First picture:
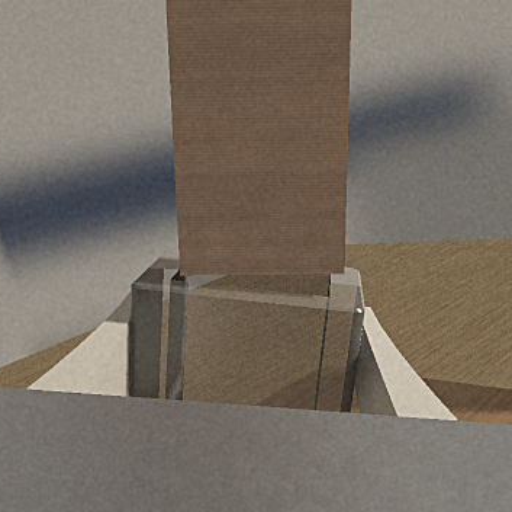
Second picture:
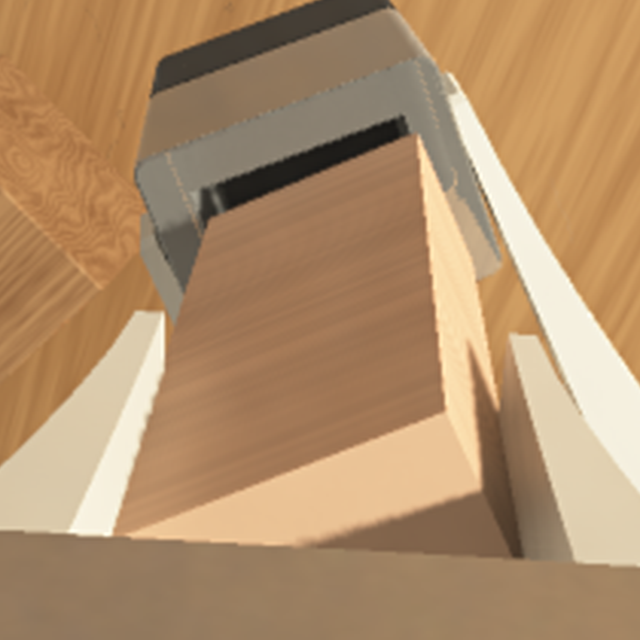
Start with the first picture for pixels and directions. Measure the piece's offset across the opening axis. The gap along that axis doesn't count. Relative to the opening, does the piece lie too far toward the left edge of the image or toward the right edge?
It lies too far toward the right edge.
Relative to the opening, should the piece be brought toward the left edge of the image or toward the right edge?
It should be brought toward the left edge.
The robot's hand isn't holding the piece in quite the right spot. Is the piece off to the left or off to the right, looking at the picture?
It's off to the right.
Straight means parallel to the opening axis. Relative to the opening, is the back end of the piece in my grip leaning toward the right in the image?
No
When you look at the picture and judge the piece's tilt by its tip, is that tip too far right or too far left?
The tip is too far right.
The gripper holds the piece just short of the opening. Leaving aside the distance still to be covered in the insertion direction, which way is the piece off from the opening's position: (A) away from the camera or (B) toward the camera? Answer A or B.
B
